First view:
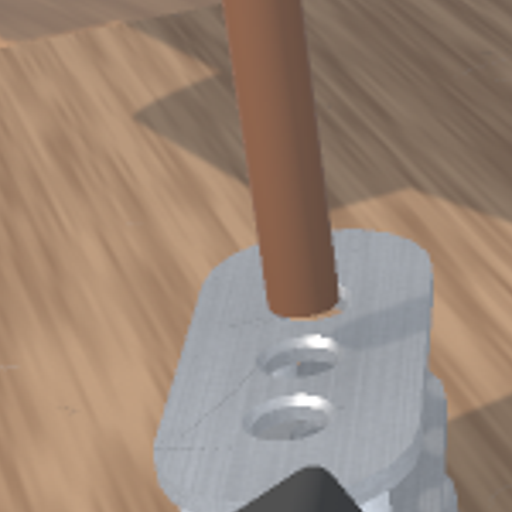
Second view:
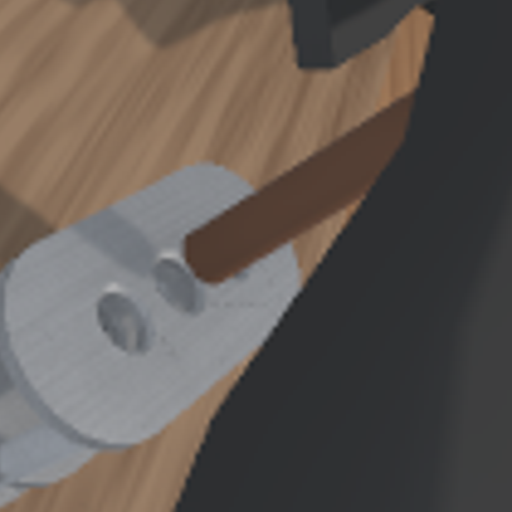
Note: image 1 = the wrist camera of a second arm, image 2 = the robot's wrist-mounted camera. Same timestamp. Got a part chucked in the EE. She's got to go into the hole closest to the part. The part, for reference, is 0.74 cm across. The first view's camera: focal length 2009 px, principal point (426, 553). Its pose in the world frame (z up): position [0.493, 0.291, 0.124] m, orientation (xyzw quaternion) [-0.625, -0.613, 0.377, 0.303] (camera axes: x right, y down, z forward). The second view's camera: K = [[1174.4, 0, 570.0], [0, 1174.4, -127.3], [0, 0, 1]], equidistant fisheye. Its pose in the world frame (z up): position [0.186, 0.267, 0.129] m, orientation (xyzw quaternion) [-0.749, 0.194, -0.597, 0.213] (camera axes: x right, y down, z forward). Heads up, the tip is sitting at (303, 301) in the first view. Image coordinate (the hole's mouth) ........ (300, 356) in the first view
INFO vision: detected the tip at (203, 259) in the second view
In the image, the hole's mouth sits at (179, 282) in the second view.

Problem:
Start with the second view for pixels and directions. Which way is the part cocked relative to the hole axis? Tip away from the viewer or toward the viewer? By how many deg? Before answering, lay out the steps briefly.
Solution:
If it were straight, the part would be seen about 53° from end-on
It's seen about 54° from end-on
Its rear end leans 54 - 53 = 1° away from the viewer, so its tip points toward the viewer
Final answer: Toward, 1 degree

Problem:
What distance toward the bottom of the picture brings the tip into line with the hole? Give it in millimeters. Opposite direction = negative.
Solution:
1.0

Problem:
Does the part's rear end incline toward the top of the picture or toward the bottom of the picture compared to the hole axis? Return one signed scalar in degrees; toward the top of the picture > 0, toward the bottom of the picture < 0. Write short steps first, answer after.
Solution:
Tip at (203, 259)
30 mm back along its center line: (383, 147)
If it were straight, that would be at (383, 150)
The difference has a component of 2.7 px toward the top of the picture
At about 8.74 px/mm, that's 2.7 / 8.74 = 0.3 mm
Its rear end leans asin(0.3 / 30) = 1° that way, so its tip points toward the bottom of the picture
Final answer: 1

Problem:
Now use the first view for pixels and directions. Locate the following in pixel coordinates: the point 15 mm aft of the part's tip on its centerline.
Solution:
(284, 162)

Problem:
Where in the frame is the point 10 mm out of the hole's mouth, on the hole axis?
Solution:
(287, 267)

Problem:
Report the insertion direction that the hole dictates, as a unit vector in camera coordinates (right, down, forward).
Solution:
[0.10, 0.84, 0.53]

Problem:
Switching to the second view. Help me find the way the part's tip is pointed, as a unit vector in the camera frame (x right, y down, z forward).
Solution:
[-0.81, 0.56, 0.18]

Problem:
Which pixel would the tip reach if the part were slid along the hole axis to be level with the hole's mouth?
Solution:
(172, 277)

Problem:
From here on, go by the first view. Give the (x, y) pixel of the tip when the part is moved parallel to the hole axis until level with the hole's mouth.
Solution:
(311, 353)
